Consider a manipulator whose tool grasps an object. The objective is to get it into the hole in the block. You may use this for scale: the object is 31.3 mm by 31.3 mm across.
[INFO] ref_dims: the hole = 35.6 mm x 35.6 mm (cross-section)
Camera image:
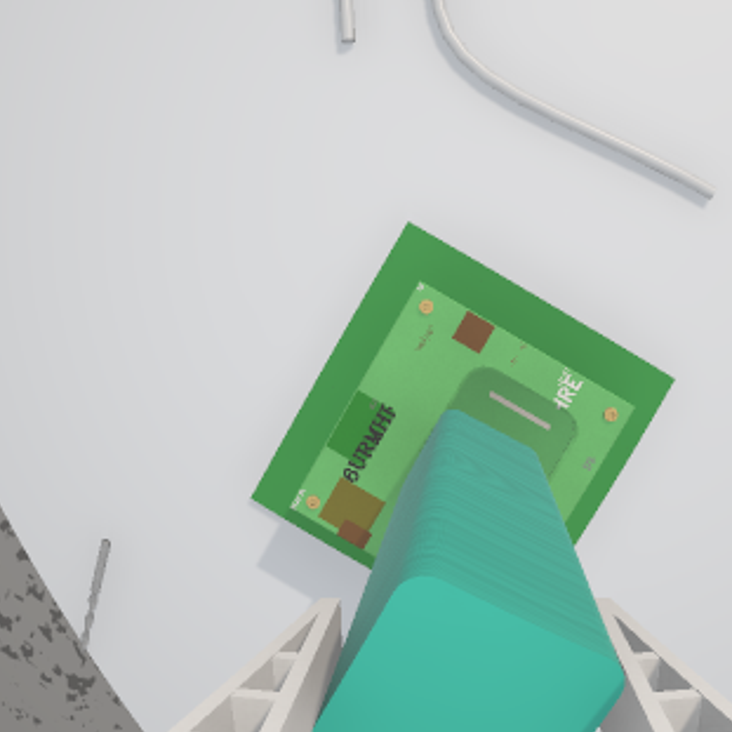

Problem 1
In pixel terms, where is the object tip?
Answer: [469, 476]
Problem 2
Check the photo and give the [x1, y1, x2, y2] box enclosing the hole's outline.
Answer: [414, 361, 582, 526]
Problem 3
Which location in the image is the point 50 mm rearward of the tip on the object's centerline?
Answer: [468, 529]
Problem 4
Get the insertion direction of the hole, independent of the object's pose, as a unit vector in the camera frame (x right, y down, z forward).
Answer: [0.01, -0.01, 1.00]
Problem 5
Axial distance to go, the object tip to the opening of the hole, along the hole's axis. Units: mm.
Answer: Hard to tell when looking along the axis: about 0 to 18 mm. A side view would help.
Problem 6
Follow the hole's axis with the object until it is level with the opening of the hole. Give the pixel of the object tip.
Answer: [469, 474]
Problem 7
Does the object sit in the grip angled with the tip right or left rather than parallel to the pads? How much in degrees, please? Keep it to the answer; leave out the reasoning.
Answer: right, 1°
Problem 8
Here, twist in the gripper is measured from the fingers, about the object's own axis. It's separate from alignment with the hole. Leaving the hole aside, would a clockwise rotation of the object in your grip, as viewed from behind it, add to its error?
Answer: Yes
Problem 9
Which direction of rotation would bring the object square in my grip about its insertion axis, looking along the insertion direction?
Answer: Counterclockwise
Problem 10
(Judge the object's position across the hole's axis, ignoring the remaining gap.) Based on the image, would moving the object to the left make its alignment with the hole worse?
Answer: Yes
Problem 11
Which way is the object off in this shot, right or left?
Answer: It's off to the left.
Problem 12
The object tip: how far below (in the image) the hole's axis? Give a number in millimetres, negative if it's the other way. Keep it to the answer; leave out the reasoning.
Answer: 8.5
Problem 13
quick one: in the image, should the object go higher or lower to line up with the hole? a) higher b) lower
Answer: a
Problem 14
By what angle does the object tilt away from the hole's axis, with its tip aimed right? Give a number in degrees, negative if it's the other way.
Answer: 1
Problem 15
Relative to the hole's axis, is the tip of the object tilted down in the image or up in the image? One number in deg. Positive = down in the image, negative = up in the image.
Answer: -1
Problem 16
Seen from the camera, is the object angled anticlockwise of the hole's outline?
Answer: Yes
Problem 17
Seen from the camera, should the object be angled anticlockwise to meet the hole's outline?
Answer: No
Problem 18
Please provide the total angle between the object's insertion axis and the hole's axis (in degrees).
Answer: 1°
